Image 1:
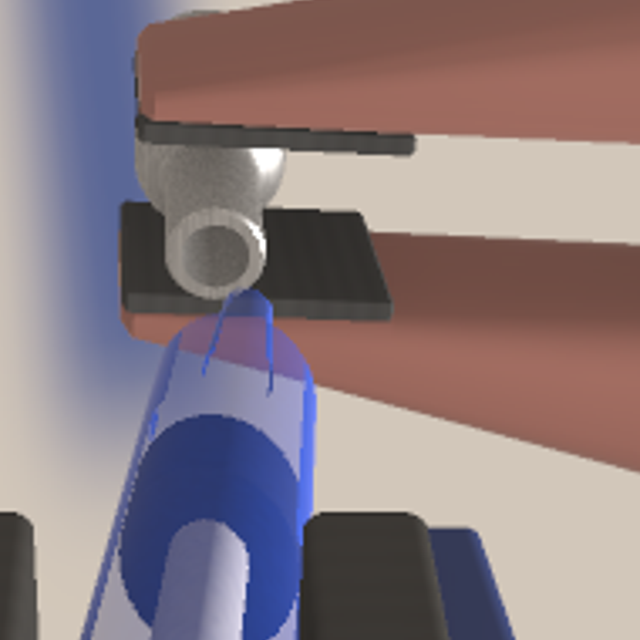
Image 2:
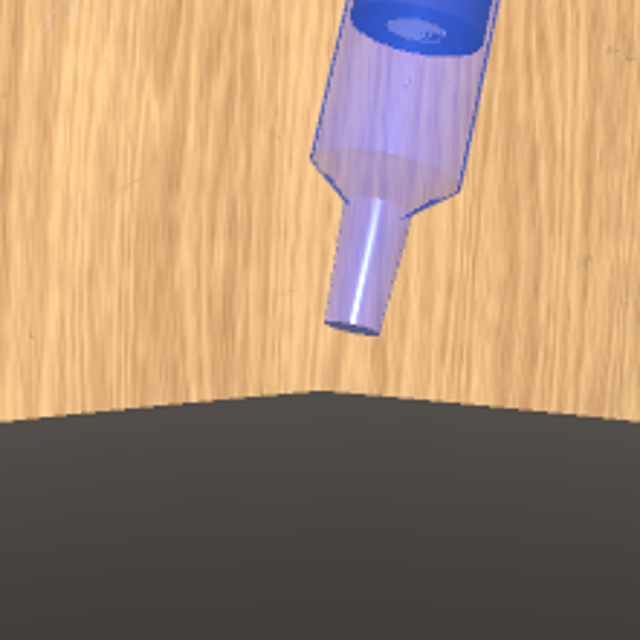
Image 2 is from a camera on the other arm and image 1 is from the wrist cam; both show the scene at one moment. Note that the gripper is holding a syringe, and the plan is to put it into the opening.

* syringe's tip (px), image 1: [247, 314]
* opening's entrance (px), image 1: [215, 256]
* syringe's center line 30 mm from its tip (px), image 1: [212, 532]
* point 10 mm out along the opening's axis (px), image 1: [219, 328]
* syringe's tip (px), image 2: [352, 328]
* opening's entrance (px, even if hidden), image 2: [320, 461]
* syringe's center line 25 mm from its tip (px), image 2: [412, 50]
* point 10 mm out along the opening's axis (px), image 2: [319, 342]
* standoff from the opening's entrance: 11.2 mm
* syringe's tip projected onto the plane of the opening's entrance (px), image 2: [352, 463]
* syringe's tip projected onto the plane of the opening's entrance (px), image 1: [240, 234]
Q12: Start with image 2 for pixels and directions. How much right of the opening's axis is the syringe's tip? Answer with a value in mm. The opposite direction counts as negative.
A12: 2.7
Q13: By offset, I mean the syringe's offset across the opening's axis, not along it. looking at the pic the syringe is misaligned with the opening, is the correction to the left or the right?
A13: to the left
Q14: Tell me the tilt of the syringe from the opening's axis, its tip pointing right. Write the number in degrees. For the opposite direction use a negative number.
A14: -12
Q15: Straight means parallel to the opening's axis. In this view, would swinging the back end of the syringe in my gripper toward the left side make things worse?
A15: No
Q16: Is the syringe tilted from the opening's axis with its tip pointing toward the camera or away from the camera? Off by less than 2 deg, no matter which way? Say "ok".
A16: toward
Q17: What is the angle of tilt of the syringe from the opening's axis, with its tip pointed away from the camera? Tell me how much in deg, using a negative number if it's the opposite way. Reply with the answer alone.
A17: -10
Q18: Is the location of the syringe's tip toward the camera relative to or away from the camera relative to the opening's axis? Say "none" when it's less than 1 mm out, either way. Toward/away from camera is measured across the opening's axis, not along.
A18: toward
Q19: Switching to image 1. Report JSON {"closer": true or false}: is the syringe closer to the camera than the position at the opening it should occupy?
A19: {"closer": true}
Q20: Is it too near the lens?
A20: Yes
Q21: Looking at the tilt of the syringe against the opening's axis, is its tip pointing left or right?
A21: right
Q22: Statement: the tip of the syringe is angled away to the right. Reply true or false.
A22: true
